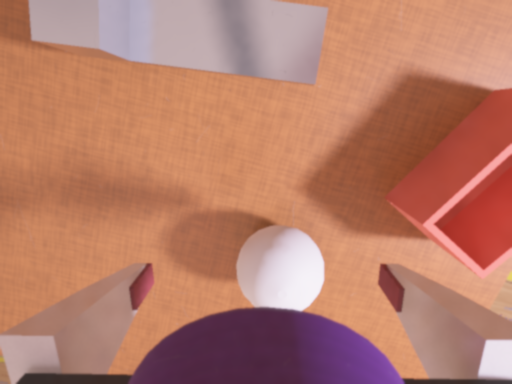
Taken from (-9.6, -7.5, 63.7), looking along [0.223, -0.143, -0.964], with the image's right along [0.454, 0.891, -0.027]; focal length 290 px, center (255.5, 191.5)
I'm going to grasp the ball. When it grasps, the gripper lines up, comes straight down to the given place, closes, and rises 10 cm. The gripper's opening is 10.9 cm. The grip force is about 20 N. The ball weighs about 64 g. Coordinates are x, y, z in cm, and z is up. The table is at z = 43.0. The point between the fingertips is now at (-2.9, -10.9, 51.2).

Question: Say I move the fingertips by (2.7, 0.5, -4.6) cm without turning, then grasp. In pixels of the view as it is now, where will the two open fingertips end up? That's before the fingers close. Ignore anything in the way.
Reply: (207, 265) and (374, 265)

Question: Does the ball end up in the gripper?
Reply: Yes

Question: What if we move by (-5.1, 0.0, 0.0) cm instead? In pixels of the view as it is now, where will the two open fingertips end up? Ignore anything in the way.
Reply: (93, 181) and (336, 180)

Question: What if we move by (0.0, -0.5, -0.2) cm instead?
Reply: (146, 274) and (366, 275)

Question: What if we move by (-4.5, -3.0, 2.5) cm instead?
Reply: (3, 244) and (286, 244)

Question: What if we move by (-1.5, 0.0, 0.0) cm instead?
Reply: (136, 247) and (366, 247)

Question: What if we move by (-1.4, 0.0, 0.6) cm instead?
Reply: (132, 255) and (372, 256)

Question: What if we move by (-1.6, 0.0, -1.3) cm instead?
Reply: (146, 235) and (357, 235)
